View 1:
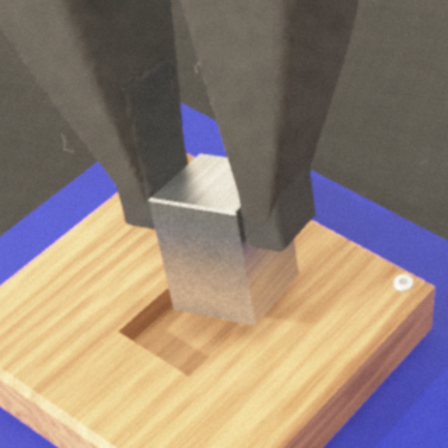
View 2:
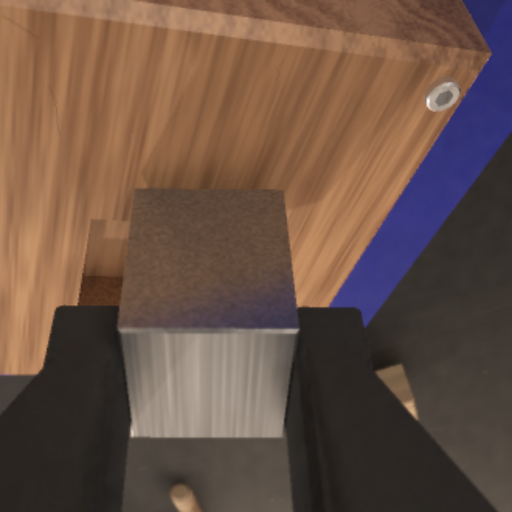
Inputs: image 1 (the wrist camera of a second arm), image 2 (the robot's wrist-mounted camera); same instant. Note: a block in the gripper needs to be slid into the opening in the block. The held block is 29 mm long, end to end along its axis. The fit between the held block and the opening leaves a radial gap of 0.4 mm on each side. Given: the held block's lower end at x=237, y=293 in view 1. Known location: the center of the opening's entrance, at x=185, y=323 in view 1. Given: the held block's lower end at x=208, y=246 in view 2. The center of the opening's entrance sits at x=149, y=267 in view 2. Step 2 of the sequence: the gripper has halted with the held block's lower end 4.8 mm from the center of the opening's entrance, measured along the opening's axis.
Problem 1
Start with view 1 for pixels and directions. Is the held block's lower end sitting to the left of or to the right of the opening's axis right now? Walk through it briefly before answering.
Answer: Leading end at x=237, y=293, opening at x=185, y=323
Gap along the axis ≈ 4.8 mm
Pushed straight in, it lands at x=239, y=306
Its miss has a component of 56.1 px to the right
Scale that way ≈ 4.32 px/mm
Offset = 56.1 / 4.32 = 13.0 mm
So: Right

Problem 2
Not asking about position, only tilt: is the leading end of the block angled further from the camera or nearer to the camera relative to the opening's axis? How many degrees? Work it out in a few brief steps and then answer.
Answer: If it were straight, the block would be seen about 42° from end-on
It's seen about 57° from end-on
Its rear end leans 57 - 42 = 15° further from the camera, so its leading end points nearer to the camera
So: Nearer, 15°

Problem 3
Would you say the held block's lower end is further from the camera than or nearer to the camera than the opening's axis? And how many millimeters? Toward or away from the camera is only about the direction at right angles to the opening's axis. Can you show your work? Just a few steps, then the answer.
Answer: View 1: leading end at x=237, y=293, opening at x=185, y=323
View 2: leading end at x=208, y=246, opening at x=149, y=267
Let g be the gap along the axis, d the offset away from view 1's camera, and s the offset to the right in view 1
s ≈ 13.0 mm
In view 1 it looks 4.6 mm out along the axis: 0.65 g + 0.76 d - 0.03 s = 4.6
In view 2 it looks -1.9 mm out along the axis: 0.78 g - 0.52 d - 0.34 s = -1.9
Solving: g = 4.8 mm, d = 2.4 mm
So: Further, 2.4 mm

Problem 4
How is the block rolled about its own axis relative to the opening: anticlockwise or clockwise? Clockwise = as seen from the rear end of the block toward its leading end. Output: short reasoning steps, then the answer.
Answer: Across its leading end, its midline runs from x=199, y=285 to x=276, y=300
Matched to the opening, that would run from x=205, y=280 to x=271, y=306
So it's rolled about 13° anticlockwise
So: Anticlockwise
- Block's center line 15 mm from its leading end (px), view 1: x=227, y=237
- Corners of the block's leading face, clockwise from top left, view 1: x=221, y=262, x=297, y=276, x=255, y=326, x=176, y=310
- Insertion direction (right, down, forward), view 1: [0.00, 0.60, 0.80]
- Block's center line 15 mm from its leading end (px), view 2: x=208, y=313
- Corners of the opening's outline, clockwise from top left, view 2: x=91, y=219, x=229, y=226, x=197, y=307, x=77, y=305
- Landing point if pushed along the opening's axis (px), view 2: x=203, y=223
